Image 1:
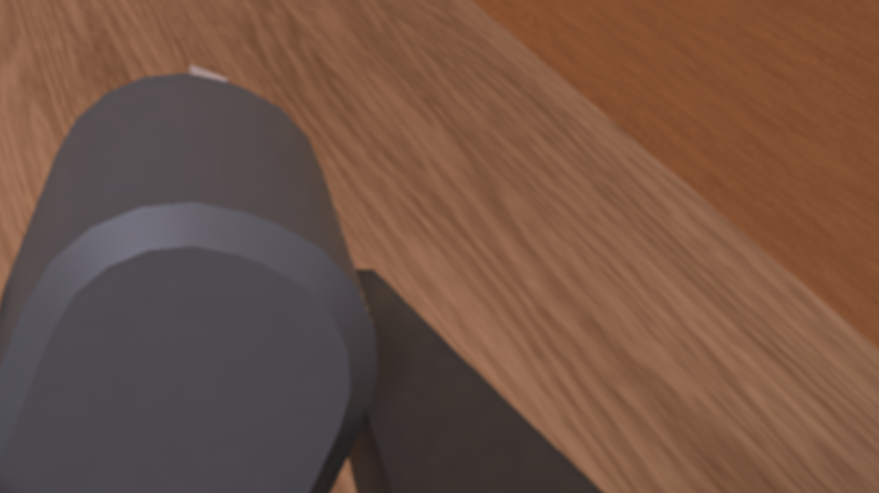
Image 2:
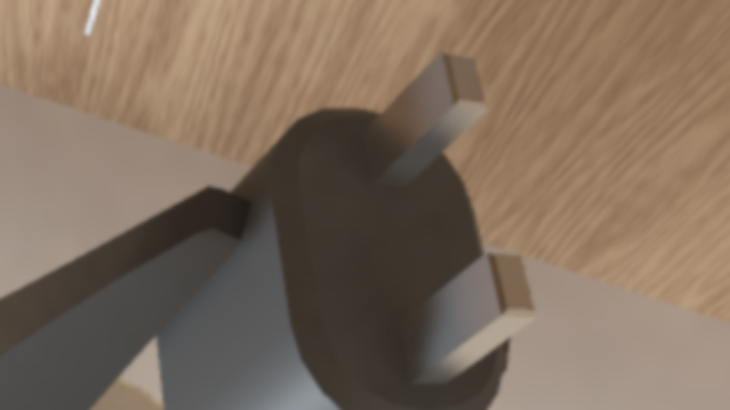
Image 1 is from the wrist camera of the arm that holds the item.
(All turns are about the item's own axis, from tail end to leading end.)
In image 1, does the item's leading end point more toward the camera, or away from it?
away
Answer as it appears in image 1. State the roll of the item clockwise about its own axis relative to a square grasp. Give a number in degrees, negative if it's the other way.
21
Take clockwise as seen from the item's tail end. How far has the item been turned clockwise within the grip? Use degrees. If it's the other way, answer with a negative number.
21
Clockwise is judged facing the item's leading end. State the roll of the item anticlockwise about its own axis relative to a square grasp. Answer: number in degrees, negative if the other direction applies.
21
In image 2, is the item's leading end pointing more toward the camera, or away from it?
toward
